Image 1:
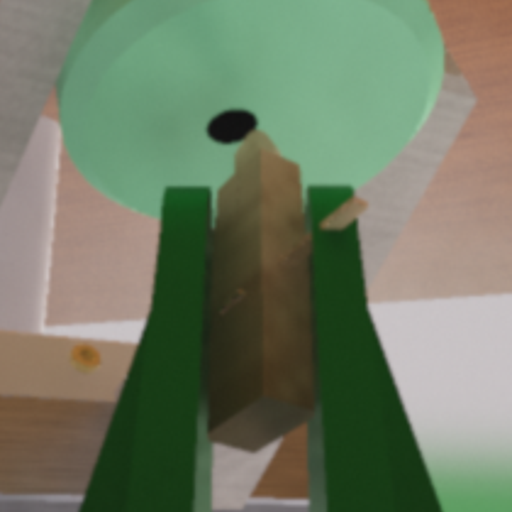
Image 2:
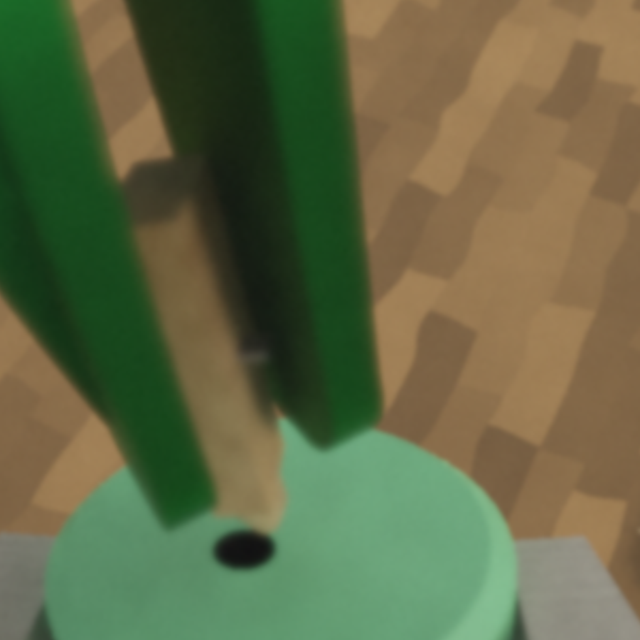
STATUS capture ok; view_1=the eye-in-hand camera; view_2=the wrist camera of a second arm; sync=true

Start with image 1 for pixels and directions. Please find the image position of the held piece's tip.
[257, 136]
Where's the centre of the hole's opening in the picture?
[232, 126]
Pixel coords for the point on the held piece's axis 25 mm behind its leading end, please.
[258, 389]
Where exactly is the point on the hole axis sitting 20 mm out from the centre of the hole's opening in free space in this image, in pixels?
[277, 313]
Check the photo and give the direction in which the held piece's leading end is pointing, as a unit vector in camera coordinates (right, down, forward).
[0.00, -0.81, 0.58]
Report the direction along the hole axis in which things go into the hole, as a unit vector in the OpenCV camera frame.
[-0.19, -0.79, 0.58]
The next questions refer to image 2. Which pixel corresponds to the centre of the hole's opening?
[244, 549]
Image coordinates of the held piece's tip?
[267, 524]
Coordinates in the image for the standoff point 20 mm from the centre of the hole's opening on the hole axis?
[217, 313]
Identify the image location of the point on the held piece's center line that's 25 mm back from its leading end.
[167, 234]
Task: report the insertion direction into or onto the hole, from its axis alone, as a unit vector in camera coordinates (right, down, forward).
[0.01, 0.95, 0.33]
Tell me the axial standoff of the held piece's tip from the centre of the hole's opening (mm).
1.6 mm
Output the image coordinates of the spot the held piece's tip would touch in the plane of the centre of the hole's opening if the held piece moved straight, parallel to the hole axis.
[269, 540]
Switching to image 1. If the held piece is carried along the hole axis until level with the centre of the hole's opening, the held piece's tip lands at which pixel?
[254, 123]
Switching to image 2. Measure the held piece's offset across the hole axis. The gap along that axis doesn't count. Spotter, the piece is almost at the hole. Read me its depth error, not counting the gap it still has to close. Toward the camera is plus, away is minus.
-0.7 mm
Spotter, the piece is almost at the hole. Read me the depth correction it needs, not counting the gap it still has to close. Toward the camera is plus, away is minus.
+0.7 mm
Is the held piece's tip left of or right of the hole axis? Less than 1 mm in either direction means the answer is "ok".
right
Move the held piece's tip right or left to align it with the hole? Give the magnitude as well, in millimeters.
left, 1.9 mm
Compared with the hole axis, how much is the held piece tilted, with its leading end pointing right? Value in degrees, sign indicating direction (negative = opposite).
10
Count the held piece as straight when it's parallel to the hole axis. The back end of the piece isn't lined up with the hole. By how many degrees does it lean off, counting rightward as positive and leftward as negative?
-10°
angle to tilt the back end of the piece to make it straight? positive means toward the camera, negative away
-4°
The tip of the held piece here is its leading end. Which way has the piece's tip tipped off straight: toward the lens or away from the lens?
Away from the lens, by 4°.
